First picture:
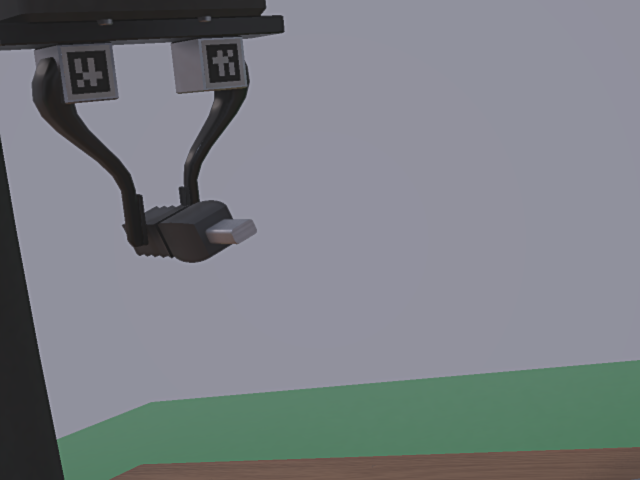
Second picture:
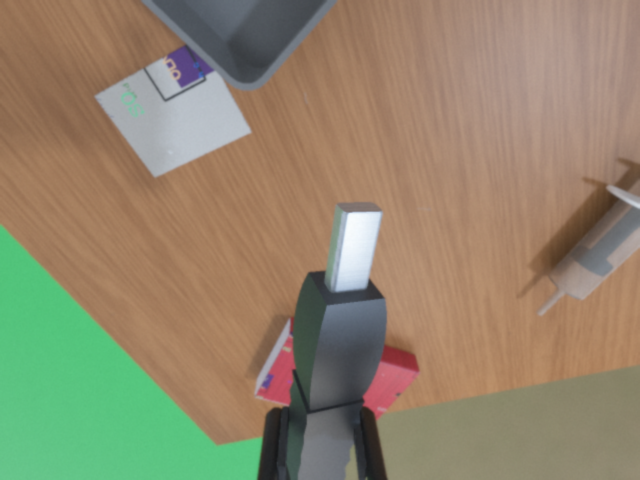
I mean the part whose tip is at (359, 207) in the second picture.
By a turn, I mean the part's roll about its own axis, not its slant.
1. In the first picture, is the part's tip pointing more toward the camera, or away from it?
toward
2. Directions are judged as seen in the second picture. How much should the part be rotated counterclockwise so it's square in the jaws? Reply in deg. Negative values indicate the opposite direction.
-18
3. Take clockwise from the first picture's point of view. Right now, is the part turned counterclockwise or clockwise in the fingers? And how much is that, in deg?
counterclockwise, 18°
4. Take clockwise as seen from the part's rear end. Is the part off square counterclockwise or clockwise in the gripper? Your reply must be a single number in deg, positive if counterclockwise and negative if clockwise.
-18
